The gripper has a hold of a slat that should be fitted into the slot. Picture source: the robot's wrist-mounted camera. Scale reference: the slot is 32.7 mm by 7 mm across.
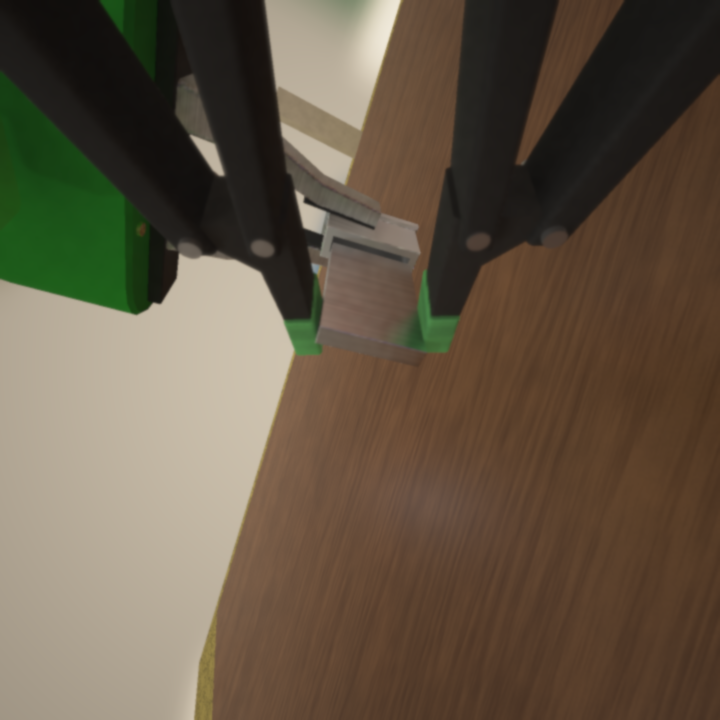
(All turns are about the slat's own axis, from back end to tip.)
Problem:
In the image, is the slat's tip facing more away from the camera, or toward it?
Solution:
away

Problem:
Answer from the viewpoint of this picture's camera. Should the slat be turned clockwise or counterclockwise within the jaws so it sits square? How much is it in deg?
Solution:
19° counterclockwise

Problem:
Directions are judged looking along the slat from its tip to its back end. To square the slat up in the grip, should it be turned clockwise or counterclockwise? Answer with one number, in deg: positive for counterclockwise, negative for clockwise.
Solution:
-19
